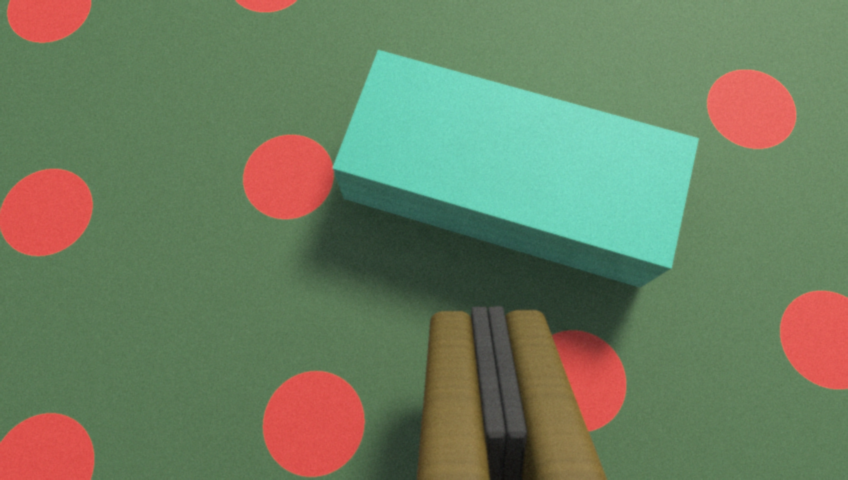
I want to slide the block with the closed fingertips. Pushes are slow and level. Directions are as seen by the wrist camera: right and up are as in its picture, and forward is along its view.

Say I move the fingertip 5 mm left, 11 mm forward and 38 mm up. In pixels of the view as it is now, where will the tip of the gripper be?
(450, 127)

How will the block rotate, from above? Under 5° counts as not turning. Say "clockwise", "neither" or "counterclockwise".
clockwise

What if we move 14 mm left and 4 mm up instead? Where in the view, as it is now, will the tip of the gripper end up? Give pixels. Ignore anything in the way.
(399, 320)
